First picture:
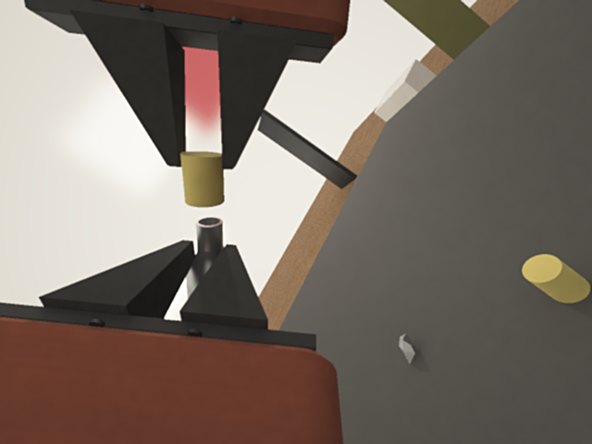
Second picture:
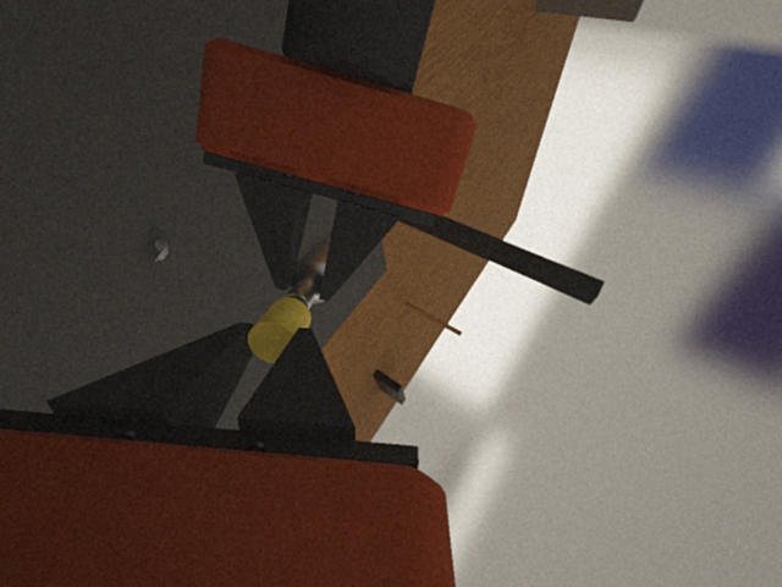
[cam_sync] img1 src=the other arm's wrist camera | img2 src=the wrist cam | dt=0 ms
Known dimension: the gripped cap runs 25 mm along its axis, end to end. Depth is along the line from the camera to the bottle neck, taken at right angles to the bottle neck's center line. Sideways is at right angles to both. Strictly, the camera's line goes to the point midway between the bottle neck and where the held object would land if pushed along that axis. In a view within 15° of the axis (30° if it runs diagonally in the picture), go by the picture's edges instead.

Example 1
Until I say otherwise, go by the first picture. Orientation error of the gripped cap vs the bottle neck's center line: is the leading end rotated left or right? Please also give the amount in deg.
0°
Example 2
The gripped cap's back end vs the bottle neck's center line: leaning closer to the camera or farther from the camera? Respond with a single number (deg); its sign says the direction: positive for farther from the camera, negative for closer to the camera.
0
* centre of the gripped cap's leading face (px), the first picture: [205, 201]
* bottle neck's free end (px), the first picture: [209, 221]
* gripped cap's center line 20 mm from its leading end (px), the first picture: [203, 163]
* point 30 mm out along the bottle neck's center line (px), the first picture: [206, 166]
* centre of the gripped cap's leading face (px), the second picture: [290, 315]
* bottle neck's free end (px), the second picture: [294, 305]
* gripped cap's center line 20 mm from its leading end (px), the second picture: [275, 337]
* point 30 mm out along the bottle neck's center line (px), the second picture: [273, 335]
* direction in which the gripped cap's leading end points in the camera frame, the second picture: [0.05, -0.38, 0.93]
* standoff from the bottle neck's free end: 12 mm
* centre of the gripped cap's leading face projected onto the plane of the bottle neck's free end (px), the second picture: [297, 305]
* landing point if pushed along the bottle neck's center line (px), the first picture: [206, 221]
